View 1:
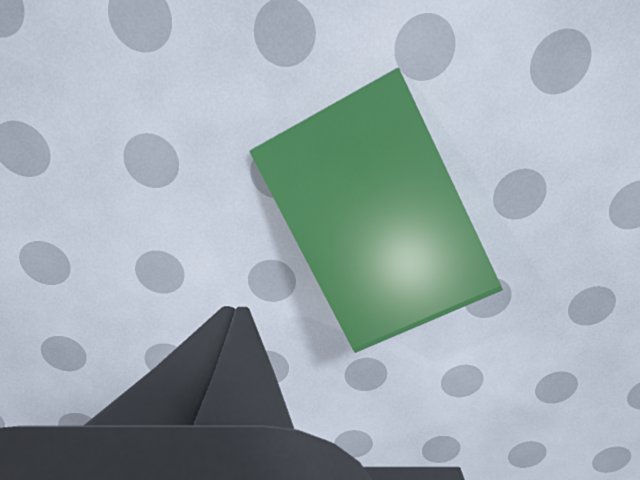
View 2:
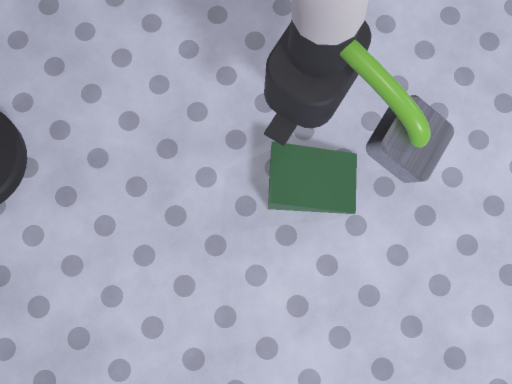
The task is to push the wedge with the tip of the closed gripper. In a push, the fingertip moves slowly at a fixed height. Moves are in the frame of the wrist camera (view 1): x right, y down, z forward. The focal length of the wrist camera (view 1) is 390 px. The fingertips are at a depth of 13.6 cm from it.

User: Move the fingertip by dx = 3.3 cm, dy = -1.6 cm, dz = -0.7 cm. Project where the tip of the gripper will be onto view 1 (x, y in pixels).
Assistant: (330, 270)

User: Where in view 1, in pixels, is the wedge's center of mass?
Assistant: (384, 238)

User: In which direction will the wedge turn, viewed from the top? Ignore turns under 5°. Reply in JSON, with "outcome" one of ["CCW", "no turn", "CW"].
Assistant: {"outcome": "no turn"}
